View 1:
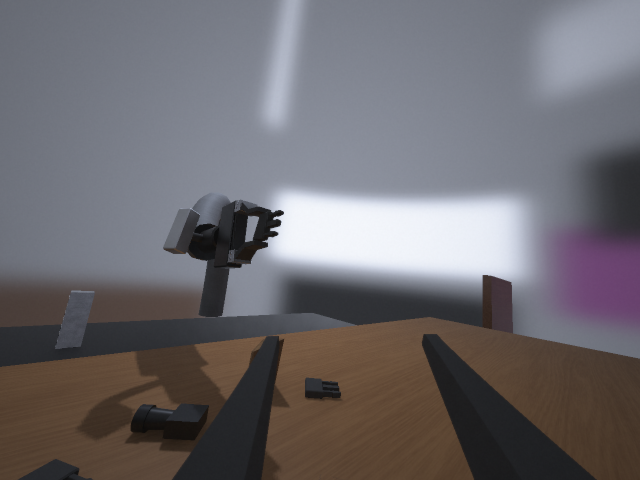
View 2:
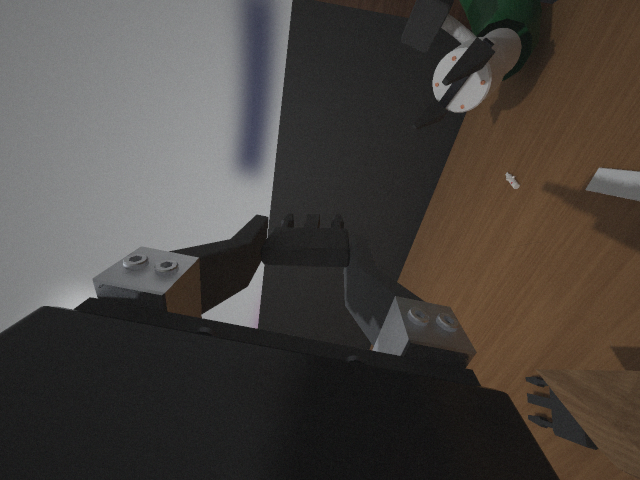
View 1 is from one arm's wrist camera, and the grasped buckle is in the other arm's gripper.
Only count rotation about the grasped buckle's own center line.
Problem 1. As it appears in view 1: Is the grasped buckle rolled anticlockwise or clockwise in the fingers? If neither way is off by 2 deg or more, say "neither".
Clockwise
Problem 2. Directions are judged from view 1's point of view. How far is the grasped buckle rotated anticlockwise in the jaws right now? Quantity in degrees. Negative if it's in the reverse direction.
-11
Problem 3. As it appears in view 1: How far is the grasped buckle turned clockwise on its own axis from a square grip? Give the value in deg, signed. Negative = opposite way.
11
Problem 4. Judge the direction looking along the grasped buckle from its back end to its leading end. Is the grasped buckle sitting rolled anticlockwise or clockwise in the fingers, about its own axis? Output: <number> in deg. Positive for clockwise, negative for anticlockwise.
-11
